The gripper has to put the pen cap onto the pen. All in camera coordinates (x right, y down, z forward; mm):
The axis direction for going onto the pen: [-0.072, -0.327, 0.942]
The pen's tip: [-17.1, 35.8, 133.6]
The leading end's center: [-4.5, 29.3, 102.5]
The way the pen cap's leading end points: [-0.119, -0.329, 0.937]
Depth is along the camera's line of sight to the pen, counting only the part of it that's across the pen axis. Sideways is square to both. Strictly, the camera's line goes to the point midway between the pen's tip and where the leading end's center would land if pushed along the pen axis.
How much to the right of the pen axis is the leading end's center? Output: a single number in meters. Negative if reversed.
0.0097
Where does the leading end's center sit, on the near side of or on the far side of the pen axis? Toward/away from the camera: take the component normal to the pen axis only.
Near side
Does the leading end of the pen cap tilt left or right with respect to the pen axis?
Left
